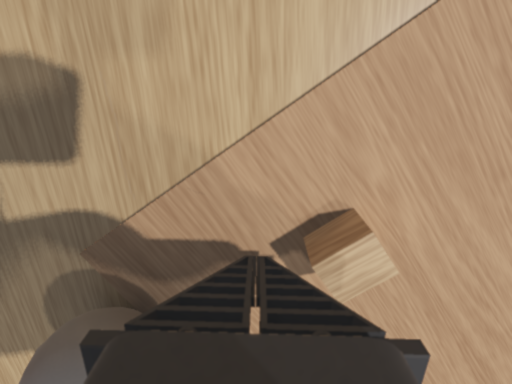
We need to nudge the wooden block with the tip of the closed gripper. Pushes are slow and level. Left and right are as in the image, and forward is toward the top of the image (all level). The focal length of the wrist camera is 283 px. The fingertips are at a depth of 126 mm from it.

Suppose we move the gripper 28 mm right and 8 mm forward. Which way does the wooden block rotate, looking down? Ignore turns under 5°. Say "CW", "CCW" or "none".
CW

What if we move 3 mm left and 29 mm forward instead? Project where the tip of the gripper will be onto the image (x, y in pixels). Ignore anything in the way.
(248, 198)

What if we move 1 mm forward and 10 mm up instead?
(256, 270)

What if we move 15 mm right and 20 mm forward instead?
(292, 220)

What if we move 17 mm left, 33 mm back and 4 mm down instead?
(221, 311)
